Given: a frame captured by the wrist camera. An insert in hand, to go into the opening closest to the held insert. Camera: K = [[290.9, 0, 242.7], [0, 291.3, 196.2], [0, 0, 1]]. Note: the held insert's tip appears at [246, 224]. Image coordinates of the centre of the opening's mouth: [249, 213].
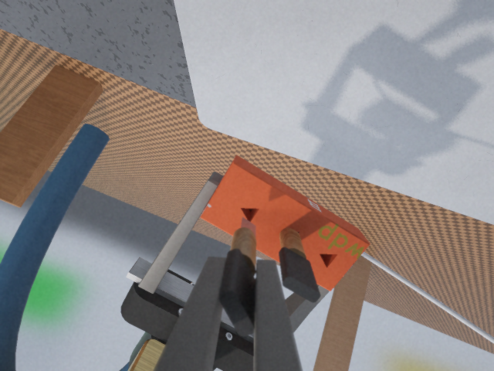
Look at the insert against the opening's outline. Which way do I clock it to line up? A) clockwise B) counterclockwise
B
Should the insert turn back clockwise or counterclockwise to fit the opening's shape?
counterclockwise
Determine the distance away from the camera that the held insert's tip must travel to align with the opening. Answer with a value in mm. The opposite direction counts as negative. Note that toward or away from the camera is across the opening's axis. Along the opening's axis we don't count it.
-1
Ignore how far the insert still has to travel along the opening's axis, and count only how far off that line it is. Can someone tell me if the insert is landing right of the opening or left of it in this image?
It's landing left of it.
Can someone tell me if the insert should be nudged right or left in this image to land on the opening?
It should be nudged right.
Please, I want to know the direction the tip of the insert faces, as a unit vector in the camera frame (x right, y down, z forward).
[0.05, -0.31, 0.95]
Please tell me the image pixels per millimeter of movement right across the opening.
2.1
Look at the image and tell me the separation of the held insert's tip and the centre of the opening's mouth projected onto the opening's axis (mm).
12 mm
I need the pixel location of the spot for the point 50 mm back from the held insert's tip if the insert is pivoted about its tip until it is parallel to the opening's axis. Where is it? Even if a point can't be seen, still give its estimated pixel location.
[238, 297]
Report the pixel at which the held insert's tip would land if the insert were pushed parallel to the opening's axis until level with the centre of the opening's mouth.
[247, 214]
